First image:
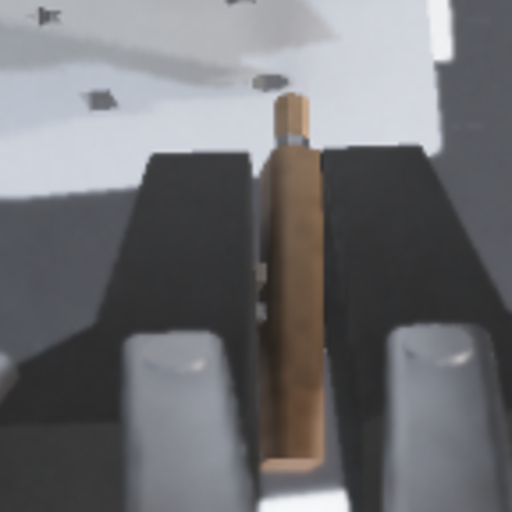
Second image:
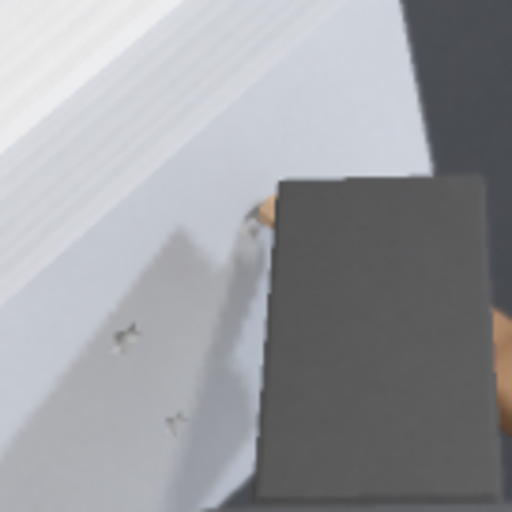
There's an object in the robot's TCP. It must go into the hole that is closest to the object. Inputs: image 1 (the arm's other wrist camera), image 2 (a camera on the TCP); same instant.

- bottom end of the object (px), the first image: [291, 99]
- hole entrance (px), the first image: [269, 82]
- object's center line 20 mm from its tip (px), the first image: [290, 290]
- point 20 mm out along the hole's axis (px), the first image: [276, 271]
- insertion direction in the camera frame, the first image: [-0.02, -0.94, 0.35]
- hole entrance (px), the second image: [255, 221]
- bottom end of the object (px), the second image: [270, 207]
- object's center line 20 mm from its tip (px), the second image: [420, 314]
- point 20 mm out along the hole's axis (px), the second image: [397, 325]
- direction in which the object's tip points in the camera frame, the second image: [-0.73, -0.54, 0.42]
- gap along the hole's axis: 1 mm
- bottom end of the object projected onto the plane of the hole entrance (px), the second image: [260, 200]
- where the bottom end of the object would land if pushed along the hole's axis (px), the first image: [291, 86]

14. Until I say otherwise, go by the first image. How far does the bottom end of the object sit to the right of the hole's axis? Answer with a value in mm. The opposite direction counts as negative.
2

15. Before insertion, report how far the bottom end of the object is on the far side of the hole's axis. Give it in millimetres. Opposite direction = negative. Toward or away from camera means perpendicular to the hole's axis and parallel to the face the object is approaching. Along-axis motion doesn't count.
1

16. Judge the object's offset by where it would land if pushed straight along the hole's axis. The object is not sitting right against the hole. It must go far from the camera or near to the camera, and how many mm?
Near to the camera, by 1 mm.

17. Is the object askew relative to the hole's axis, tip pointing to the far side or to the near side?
near side

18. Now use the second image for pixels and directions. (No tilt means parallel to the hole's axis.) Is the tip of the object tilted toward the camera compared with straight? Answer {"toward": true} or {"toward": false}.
{"toward": true}

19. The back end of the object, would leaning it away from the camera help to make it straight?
No
